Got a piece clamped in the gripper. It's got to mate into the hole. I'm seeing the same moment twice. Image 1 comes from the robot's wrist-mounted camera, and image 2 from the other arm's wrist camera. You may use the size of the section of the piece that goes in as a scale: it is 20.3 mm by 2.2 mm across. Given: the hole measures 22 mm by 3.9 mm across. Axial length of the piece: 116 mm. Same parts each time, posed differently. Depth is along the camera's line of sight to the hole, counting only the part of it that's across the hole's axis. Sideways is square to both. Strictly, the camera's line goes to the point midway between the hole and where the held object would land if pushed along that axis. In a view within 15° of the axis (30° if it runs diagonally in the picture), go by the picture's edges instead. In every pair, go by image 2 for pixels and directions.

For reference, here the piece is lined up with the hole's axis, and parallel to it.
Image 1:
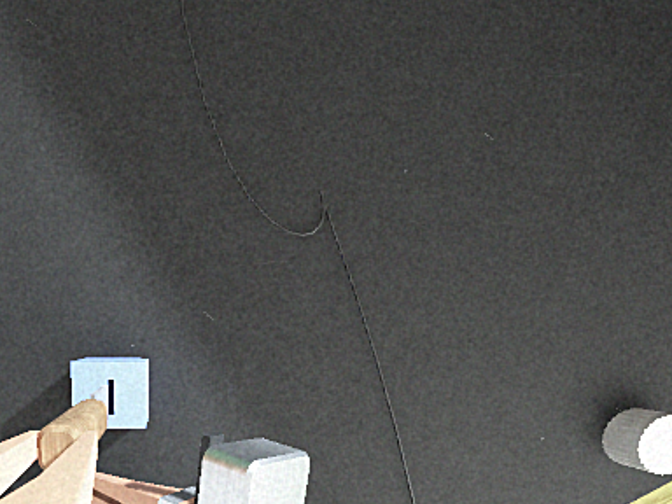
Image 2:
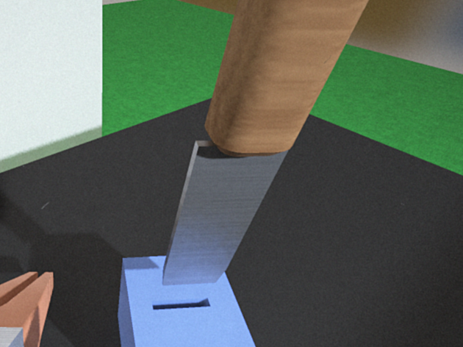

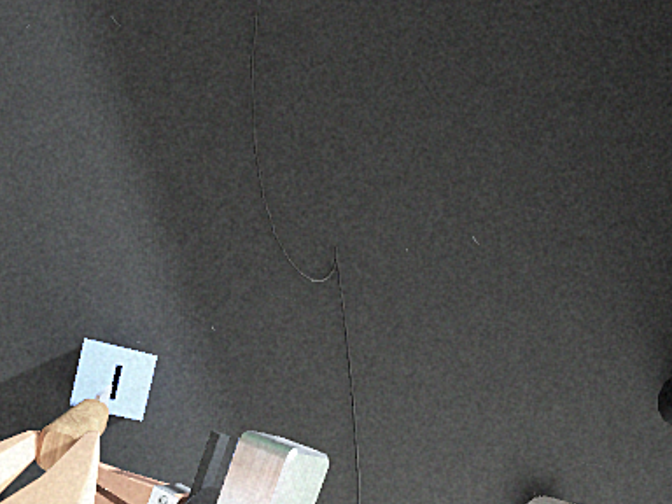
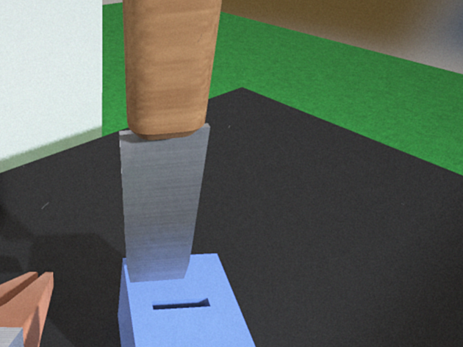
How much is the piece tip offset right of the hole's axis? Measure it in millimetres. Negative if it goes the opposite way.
-10.7

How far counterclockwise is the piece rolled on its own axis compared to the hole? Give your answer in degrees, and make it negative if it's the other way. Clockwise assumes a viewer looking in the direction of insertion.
-2.6

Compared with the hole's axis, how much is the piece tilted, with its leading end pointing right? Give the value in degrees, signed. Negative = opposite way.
7.4
